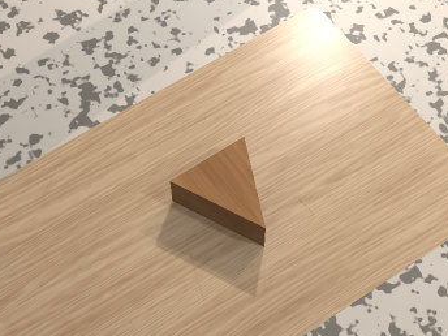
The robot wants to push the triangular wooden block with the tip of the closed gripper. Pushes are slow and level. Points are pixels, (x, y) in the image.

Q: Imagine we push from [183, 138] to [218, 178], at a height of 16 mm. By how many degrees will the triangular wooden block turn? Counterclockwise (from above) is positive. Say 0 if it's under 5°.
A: 0
